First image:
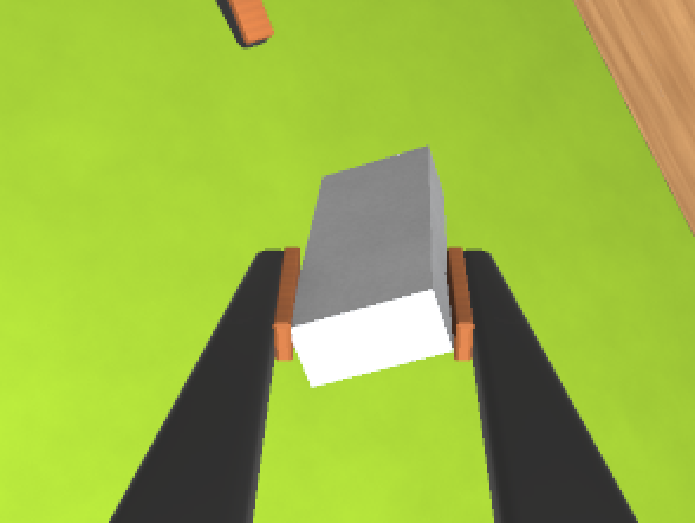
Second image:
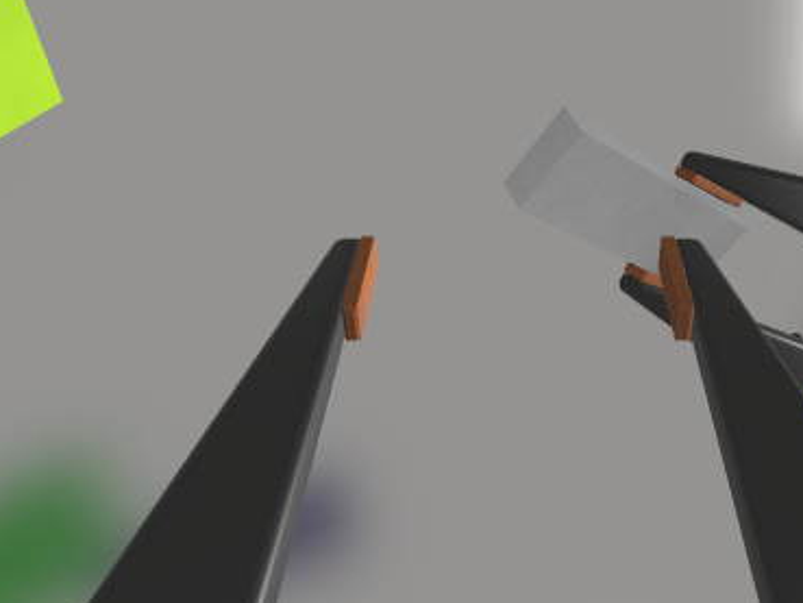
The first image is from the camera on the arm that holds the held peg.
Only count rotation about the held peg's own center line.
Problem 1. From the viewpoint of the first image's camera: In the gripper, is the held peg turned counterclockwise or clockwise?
Counterclockwise

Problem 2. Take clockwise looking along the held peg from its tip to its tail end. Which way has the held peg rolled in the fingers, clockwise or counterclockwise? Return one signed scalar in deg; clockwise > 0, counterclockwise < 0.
18

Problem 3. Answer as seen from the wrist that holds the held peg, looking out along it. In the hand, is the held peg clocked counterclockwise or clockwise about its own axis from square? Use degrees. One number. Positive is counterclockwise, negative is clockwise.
18

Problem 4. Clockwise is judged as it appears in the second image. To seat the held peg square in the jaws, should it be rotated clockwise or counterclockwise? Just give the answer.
Counterclockwise
